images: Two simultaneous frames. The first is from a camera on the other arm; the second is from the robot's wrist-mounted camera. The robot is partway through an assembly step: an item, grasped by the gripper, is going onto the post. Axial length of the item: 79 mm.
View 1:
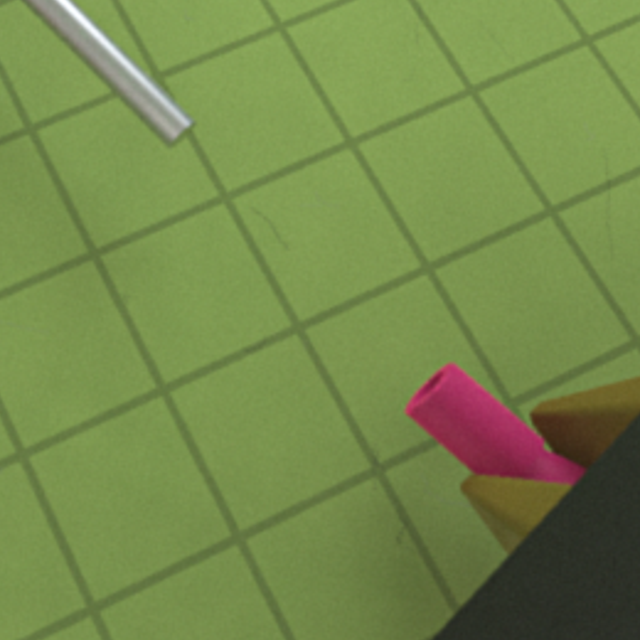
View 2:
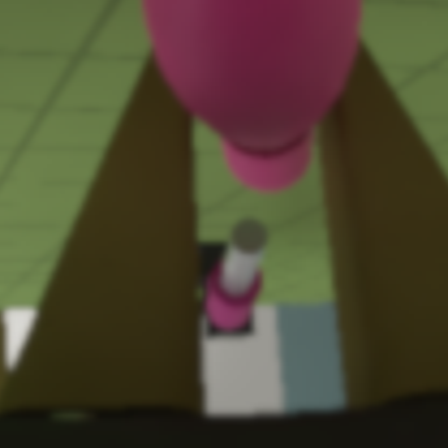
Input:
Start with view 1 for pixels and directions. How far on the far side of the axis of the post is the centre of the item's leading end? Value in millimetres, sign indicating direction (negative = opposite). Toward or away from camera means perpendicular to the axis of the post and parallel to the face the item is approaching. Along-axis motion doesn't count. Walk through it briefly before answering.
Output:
Leading end at (428, 387), post at (182, 135)
Gap along the axis ≈ 57.2 mm
Pushed straight on, it lands at (180, 139)
Its miss has a component of 1.8 px to the far side
Scale that way ≈ 1.01 px/mm
Offset = 1.8 / 1.01 = 1.8 mm
Answer: 1.8

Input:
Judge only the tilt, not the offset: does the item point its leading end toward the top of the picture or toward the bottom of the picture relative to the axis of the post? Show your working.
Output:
Leading end at (428, 387)
10 mm back along its center line: (478, 430)
If it were straight, that would be at (475, 434)
The difference has a component of 4.5 px toward the top of the picture
At about 6.37 px/mm, that's 4.5 / 6.37 = 0.7 mm
Its tail end leans asin(0.7 / 10) = 4° that way, so its leading end points toward the bottom of the picture
Answer: down

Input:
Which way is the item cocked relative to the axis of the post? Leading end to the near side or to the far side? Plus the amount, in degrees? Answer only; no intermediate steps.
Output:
3 degrees to the near side
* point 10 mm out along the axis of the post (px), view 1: (223, 176)
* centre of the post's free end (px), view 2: (249, 236)
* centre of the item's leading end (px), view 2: (268, 149)
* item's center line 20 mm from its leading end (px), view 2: (263, 104)
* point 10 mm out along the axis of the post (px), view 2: (252, 226)
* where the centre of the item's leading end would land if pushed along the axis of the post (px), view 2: (248, 225)

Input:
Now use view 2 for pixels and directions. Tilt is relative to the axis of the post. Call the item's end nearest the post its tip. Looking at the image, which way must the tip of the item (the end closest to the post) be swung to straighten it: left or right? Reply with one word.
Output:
left

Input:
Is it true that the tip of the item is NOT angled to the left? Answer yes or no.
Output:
yes
